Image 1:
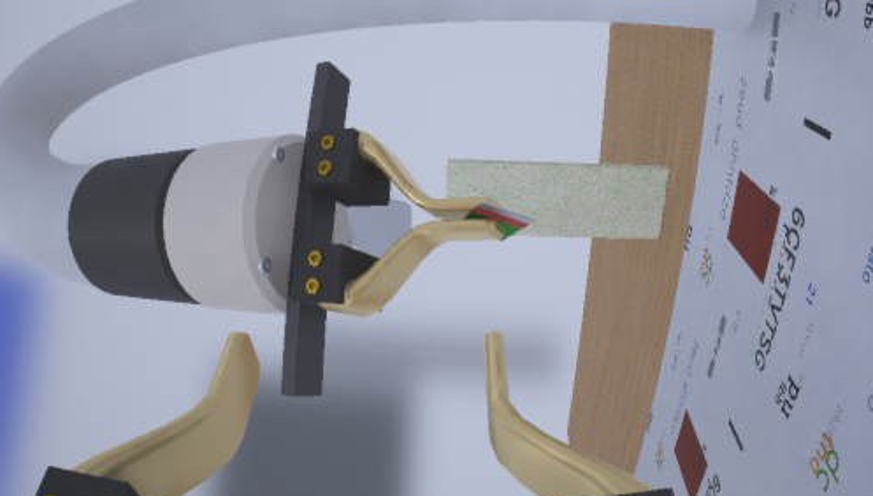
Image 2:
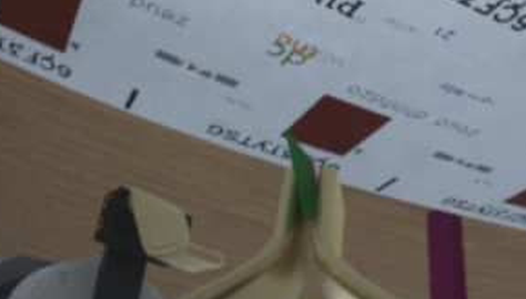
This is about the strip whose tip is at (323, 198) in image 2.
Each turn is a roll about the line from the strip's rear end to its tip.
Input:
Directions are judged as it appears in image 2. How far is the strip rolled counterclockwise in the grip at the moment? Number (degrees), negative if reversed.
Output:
14

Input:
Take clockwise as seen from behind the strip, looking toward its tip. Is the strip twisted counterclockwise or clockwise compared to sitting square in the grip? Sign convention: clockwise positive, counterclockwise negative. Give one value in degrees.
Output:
-14

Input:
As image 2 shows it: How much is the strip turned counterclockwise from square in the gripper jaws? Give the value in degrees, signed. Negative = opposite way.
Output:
14

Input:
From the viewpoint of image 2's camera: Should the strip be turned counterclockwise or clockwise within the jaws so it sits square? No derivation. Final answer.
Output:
clockwise
